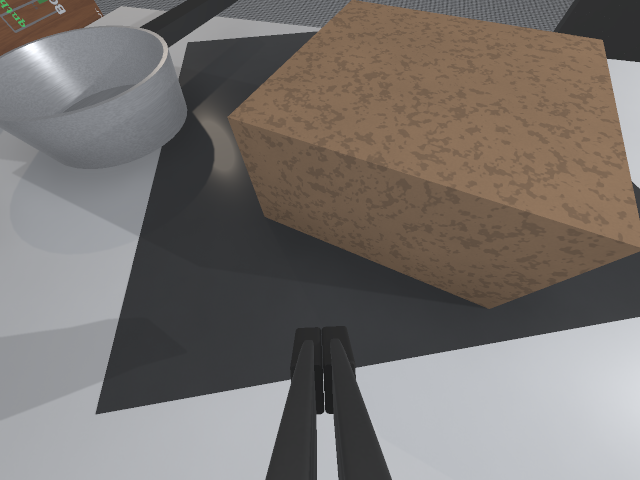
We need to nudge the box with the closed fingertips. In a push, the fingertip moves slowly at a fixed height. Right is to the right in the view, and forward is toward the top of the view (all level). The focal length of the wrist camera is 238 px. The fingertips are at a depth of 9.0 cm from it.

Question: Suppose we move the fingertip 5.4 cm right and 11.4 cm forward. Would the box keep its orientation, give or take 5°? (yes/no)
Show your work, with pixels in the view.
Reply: The push goes from (322, 347) to (409, 143).
In the view, it goes mostly up.
The center of mass is at (413, 138). Projected to the push's height, it's at (415, 134).
The push's line passes through the center of mass.
Pushing up, through the center of mass, slides it with almost no turn.
Answer: yes

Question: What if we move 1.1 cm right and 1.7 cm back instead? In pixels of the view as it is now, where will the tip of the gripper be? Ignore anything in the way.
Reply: (353, 402)

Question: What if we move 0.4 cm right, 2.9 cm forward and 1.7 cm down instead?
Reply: (330, 287)

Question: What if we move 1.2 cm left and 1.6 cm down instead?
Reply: (295, 351)

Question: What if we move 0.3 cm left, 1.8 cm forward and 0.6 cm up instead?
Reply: (314, 295)

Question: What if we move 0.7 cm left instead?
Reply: (302, 347)

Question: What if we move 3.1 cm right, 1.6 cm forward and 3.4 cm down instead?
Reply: (380, 321)

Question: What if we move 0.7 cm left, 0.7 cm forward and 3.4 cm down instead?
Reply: (308, 340)

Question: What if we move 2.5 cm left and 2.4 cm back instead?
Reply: (247, 427)
